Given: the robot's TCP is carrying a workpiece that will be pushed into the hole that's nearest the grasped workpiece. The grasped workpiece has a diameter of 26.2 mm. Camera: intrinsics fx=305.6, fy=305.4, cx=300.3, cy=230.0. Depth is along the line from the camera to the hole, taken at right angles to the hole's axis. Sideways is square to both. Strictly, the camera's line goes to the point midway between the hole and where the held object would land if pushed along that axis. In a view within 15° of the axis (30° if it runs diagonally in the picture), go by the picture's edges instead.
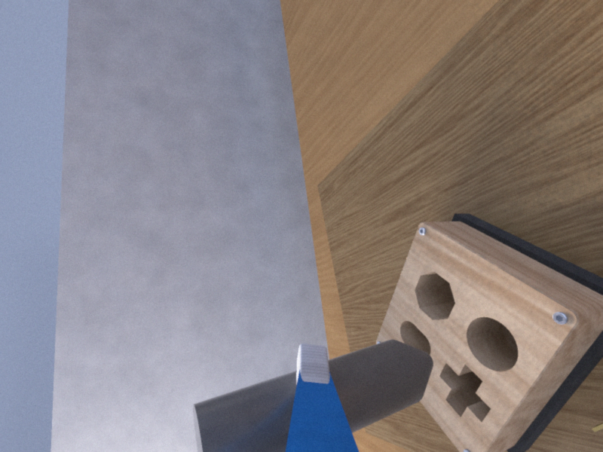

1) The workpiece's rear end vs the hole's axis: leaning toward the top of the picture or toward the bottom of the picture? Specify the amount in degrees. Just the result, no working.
Down, 4°
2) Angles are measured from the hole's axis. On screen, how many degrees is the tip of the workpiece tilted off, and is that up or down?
4°, up
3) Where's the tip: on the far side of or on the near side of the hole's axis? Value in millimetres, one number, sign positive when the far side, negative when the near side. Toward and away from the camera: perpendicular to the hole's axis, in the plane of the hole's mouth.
1
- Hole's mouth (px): [490, 343]
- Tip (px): [426, 360]
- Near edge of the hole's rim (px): [513, 337]
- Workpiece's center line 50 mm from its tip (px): [333, 396]
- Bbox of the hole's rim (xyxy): [466, 317, 518, 371]
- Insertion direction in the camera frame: [0.90, -0.03, 0.43]
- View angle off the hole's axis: 37°
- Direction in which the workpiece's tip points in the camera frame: [0.89, -0.10, 0.44]
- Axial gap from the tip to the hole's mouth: 44 mm
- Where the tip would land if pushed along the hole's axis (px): [488, 342]
